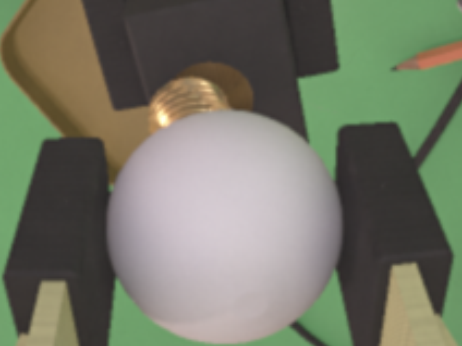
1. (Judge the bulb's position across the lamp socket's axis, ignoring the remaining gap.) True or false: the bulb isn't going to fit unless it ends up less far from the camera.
True
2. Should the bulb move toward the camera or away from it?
toward
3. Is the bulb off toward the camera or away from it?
away
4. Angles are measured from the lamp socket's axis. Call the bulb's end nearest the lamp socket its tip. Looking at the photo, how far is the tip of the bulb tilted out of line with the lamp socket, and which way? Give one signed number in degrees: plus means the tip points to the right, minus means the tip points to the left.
-9.1°
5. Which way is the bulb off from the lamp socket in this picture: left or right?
left
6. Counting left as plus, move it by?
-5 mm
